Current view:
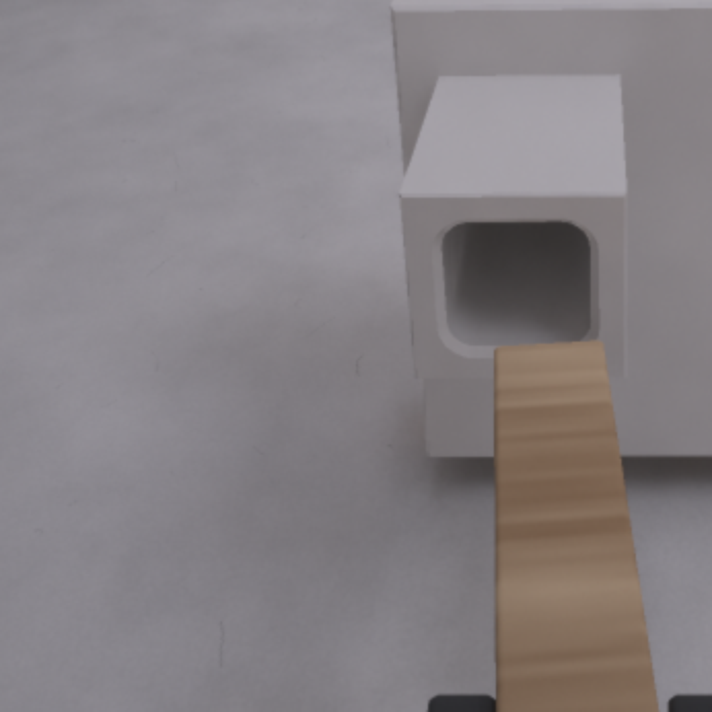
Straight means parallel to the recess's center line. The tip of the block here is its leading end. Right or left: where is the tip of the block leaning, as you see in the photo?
left
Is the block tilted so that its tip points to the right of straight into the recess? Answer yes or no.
no
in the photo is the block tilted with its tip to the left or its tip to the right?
left
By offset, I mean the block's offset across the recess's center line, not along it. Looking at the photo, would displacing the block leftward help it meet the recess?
Yes
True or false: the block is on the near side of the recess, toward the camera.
False
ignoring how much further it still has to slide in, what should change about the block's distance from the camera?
make it closer
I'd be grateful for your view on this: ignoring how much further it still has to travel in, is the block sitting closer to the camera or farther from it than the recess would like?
farther
